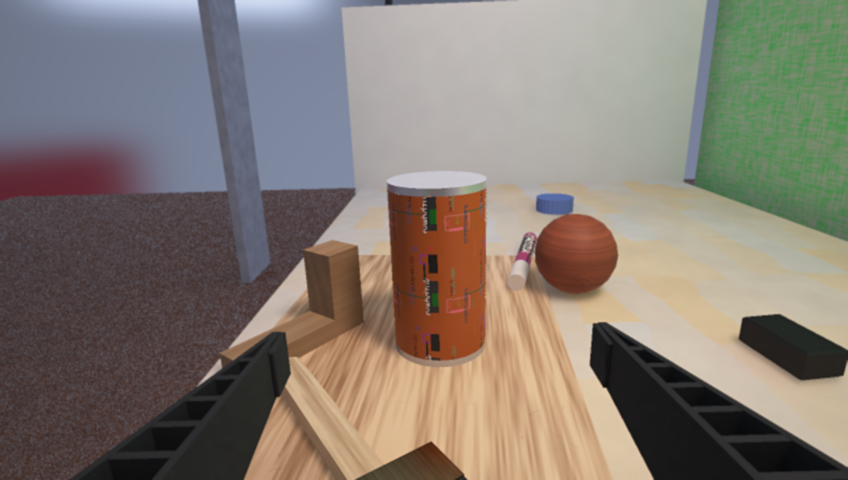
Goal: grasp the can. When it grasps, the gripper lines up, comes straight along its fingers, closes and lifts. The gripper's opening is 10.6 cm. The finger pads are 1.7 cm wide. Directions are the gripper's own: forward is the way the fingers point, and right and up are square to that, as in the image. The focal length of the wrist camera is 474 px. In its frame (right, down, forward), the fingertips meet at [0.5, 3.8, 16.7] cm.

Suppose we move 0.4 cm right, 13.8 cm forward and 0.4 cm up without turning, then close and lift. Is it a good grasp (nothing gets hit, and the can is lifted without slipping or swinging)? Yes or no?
No

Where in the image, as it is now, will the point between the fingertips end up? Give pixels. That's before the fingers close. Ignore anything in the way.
[438, 229]
